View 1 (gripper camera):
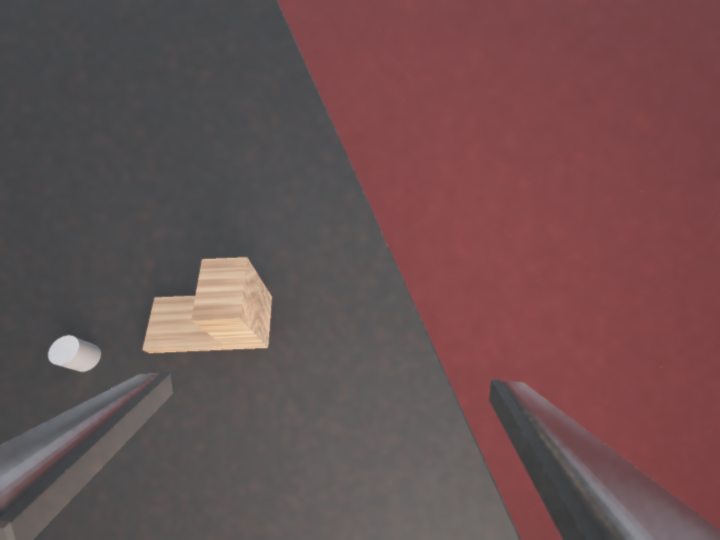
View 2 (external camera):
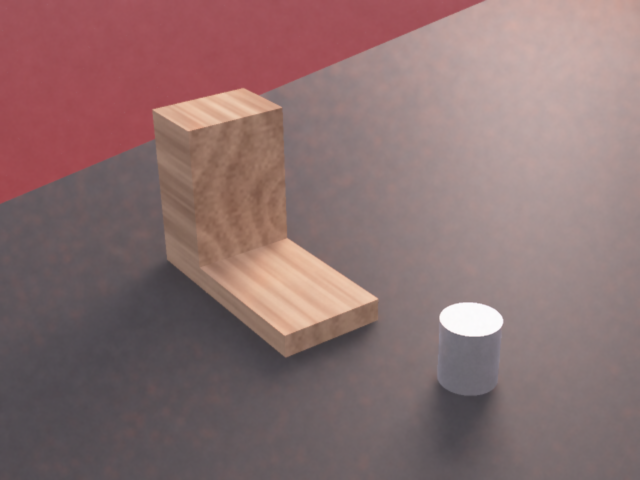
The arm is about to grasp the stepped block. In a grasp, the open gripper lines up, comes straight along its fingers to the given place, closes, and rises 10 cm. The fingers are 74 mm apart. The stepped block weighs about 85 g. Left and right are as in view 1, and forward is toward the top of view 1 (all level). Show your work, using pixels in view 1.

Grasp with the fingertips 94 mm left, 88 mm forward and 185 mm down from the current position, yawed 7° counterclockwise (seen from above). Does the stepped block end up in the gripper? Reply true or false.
Open fingertips: (192, 315) and (285, 307)
Their height above the table: 29 mm
Way in: clear.
The fingers overlap it by 39 mm from their tips.
Width at the pads: 32 mm
Once gripped, the pads press on it head-on.
Weight: about 85 g
Center of mass: (226, 310)
The pads can hold that.
Answer: true
